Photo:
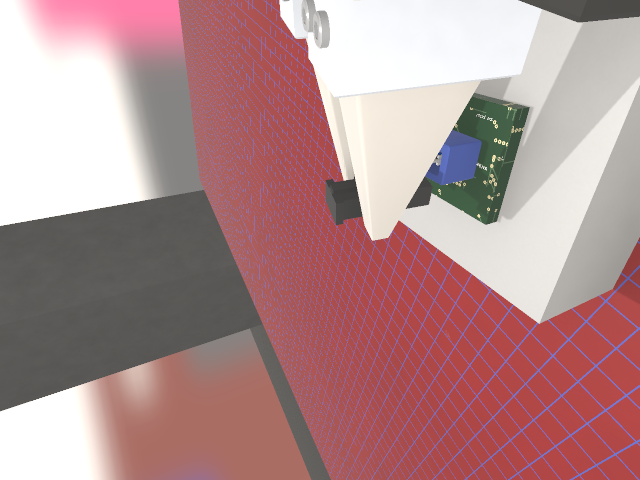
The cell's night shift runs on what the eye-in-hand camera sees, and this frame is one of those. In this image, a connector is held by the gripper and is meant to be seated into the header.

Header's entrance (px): [428, 158]
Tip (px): [424, 186]
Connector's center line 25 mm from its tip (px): [335, 201]
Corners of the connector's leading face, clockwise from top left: [418, 167], [433, 186], [429, 205], [415, 186]
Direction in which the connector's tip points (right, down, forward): [0.97, -0.18, 0.17]
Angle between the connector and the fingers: 90°
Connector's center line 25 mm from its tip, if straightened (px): [344, 204]
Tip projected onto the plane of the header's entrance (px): [435, 184]

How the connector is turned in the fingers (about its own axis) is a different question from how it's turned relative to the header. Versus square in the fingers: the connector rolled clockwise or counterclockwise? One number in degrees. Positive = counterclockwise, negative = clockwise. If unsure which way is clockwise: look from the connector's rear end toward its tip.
0

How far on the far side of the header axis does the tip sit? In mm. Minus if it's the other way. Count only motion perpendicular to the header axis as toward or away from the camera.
-0.9

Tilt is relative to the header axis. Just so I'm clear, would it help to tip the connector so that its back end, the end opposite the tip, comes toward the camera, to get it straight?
Yes
